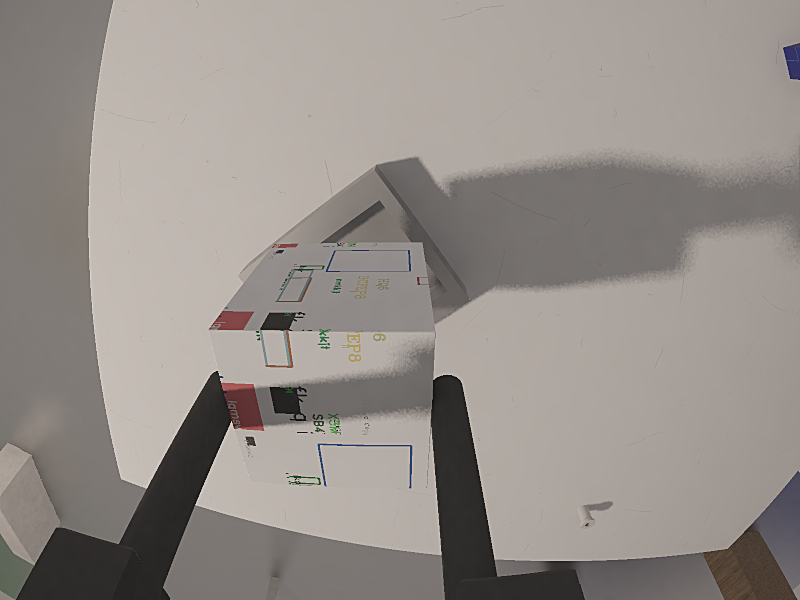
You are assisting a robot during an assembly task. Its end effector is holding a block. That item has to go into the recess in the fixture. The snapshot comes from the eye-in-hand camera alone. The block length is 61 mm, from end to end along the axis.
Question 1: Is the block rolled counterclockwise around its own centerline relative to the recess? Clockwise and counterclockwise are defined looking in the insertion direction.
no

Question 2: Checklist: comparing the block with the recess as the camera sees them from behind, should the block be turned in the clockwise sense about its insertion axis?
No

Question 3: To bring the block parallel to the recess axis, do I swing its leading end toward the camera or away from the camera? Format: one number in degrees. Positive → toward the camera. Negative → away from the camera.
0

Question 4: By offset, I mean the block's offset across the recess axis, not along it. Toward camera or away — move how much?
3.9 mm away from the camera.
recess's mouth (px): (367, 279)
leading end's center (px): (350, 309)
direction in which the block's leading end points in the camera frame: [0.00, -0.43, 0.90]
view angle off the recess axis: 23 degrees
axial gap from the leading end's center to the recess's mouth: 39.6 mm
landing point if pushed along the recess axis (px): (359, 269)
